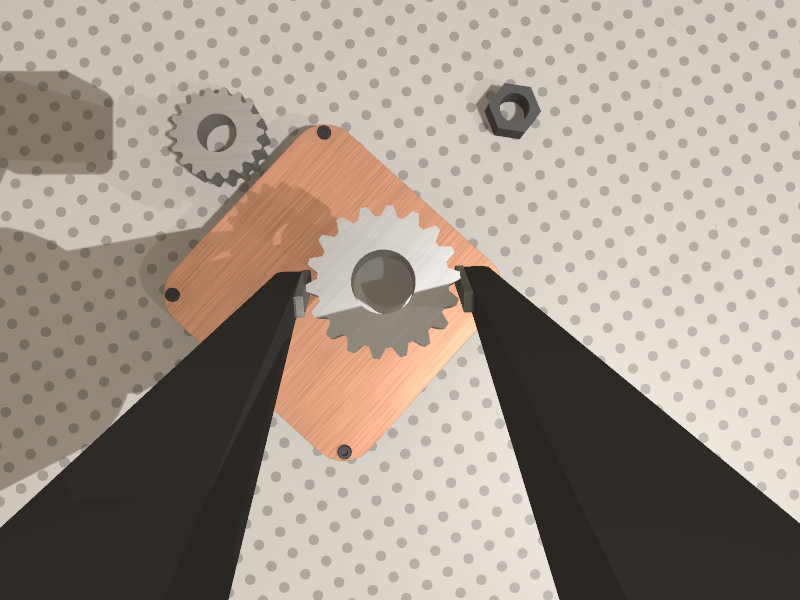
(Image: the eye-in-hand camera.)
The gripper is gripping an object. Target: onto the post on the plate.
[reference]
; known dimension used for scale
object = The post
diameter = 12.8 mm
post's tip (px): [388, 278]
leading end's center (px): [383, 286]
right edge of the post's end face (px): [416, 278]
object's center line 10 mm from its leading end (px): [383, 282]
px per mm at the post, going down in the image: 4.4
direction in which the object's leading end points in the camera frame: [-0.02, 0.06, 1.00]

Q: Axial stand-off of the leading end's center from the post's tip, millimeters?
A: Hard to tell from nearly end-on: roughly 0 to 5 mm. A side view would settle it.
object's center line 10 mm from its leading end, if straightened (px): [383, 282]
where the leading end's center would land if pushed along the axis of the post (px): [383, 287]

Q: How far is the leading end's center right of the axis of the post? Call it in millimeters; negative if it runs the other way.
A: -1.1

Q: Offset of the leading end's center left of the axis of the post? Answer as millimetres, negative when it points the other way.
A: 1.1

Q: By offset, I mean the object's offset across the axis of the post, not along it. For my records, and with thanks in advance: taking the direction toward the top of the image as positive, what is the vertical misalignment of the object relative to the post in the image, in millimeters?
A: -2.0 mm

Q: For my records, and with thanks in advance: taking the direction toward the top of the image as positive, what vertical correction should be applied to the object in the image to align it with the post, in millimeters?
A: +2.0 mm
